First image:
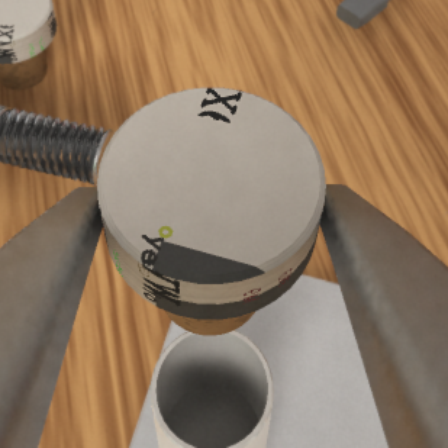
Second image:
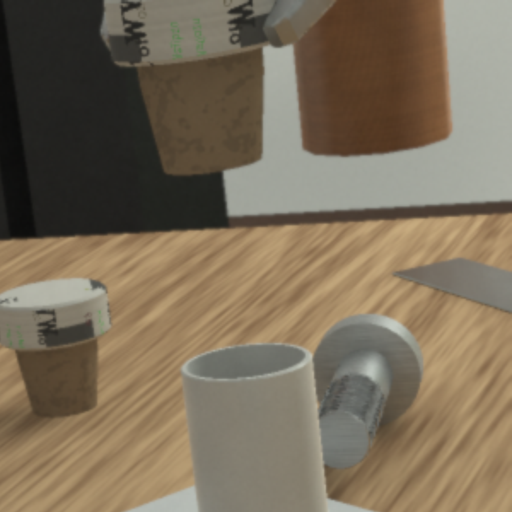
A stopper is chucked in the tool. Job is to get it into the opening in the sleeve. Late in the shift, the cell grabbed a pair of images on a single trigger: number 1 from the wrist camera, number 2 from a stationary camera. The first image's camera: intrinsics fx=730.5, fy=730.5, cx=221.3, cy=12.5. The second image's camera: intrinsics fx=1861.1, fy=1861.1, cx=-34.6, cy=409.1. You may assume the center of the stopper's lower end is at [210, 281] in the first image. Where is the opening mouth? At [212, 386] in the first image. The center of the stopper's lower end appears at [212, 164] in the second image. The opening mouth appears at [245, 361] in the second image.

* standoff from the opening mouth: 44 mm
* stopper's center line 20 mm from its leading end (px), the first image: [211, 228]
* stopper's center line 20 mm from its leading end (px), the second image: [200, 68]
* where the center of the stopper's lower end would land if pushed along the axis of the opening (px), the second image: [236, 366]

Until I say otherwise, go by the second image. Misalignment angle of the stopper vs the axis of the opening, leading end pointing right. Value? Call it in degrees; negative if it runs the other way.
1

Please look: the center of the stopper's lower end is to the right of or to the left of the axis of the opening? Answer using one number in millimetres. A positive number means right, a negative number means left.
-2
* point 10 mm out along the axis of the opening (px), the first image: [212, 370]
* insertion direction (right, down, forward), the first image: [-0.01, 0.72, 0.70]

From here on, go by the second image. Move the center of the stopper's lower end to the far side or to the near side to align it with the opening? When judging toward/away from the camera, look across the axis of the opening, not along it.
far side

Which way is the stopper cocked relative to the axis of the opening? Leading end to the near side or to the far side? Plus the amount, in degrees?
0°
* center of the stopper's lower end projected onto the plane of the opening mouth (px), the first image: [211, 368]
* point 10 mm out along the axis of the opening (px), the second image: [240, 316]
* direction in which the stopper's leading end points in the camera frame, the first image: [-0.02, 0.72, 0.70]

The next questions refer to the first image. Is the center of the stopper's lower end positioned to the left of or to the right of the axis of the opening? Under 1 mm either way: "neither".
neither
